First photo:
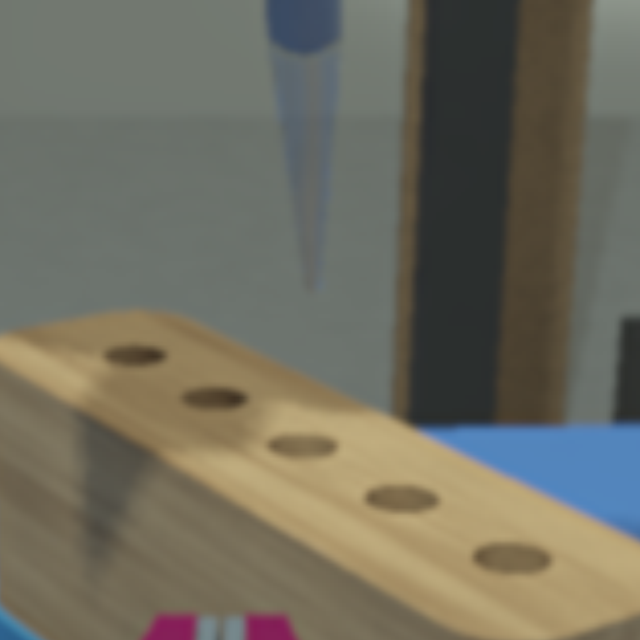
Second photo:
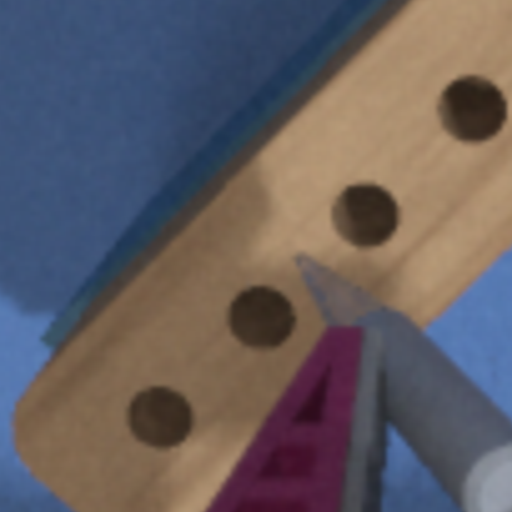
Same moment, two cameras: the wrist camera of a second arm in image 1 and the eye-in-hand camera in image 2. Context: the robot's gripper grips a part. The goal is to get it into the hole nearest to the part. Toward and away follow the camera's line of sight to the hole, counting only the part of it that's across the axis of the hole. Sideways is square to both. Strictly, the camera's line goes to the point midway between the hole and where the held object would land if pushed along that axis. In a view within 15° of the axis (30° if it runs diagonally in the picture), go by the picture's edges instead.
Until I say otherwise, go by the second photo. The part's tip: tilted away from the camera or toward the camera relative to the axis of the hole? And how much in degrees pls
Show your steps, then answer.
Tip at [301, 258]
50 mm back along its center line: [433, 405]
If it were straight, that would be at [224, 427]
The difference has a component of 82.6 px toward the camera
At about 10.77 px/mm, that's 82.6 / 10.77 = 7.7 mm
Its back end leans asin(7.7 / 50) = 9° that way, so its tip points away from the camera
Final answer: Away, 9°
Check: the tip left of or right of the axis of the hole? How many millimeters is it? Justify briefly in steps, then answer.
Tip at [301, 258], hole at [365, 215]
Gap along the axis ≈ 16.8 mm
Pushed straight in, it lands at [319, 217]
Its miss has a component of 41.3 px left
Scale that way ≈ 8.49 px/mm
Offset = 41.3 / 8.49 = 4.9 mm
Final answer: Left, 4.9 mm
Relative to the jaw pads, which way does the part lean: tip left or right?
Left
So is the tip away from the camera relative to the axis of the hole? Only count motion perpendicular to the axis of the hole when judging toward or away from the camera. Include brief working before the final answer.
The second photo: tip at [301, 258], hole at [365, 215]
The first photo: tip at [312, 288], hole at [303, 446]
Let g be the gap along the axis, d the offset away from the second photo's camera, and s the offset to the right in the second photo
s ≈ -4.9 mm
In the second photo it looks 6.9 mm out along the axis: 0.29 g + 0.96 d + 0.03 s = 6.9
In the first photo it looks 17.6 mm out along the axis: 0.93 g + 0.2 d - 0.31 s = 17.6
Solving: g = 16.8 mm, d = 2.3 mm
Final answer: Yes
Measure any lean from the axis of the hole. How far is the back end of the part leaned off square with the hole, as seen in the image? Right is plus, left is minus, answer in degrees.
19°
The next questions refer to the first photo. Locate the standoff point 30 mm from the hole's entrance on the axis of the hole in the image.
[309, 185]
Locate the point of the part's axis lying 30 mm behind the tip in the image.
[305, 56]
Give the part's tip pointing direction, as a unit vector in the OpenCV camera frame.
[0.01, 0.73, 0.69]
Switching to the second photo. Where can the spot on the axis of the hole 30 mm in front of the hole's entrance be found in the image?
[336, 293]
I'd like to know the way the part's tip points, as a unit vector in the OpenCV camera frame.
[-0.36, -0.24, 0.90]
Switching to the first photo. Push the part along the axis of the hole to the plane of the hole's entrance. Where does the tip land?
[308, 429]
